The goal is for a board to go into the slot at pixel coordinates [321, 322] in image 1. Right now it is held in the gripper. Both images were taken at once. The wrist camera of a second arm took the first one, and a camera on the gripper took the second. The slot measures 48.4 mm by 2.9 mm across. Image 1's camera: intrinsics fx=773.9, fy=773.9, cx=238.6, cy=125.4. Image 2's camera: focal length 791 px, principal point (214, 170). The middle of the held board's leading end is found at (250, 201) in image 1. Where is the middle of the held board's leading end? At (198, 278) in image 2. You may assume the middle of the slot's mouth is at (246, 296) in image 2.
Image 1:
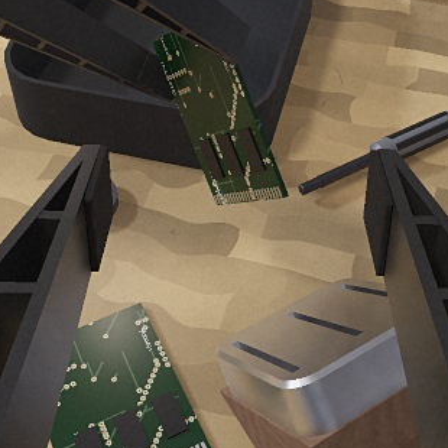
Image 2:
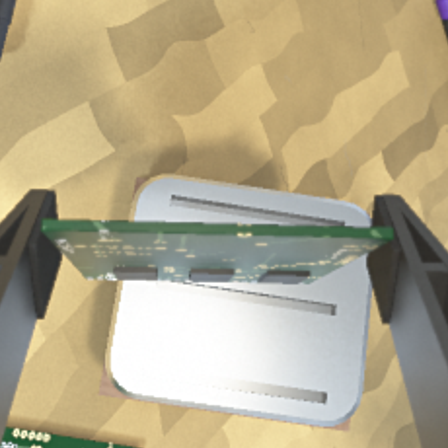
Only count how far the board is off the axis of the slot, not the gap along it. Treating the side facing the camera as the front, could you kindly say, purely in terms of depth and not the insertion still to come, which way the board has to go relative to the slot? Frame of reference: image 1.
Toward the front
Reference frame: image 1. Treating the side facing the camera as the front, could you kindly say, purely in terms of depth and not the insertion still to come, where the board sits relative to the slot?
Behind it
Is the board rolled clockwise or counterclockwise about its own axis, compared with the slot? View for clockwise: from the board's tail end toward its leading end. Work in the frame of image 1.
counterclockwise
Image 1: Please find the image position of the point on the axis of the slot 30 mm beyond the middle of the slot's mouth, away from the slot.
(288, 238)
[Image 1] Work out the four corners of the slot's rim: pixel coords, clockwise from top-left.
(285, 315), (292, 311), (363, 331), (355, 336)
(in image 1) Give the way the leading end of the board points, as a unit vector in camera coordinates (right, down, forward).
[0.36, 0.93, 0.05]
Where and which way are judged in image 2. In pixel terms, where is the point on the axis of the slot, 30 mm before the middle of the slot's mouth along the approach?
(260, 286)
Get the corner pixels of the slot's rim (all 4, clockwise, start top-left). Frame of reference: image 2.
(158, 277), (336, 304), (335, 315), (156, 288)
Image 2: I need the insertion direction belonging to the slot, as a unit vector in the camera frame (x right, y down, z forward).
[-0.07, 0.24, 0.97]
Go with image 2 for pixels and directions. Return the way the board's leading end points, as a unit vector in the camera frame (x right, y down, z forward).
[-0.06, 0.24, 0.97]
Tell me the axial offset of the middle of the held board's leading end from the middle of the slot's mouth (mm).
43.9 mm
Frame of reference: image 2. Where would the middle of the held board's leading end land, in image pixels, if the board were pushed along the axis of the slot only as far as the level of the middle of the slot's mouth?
(190, 295)
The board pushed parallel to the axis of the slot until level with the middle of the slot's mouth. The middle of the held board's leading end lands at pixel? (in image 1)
(296, 319)
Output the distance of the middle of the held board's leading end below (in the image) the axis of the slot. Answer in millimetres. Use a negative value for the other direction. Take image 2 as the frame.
-0.2
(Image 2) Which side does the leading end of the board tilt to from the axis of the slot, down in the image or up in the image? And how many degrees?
0°
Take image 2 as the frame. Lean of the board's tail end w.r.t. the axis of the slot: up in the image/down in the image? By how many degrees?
0°
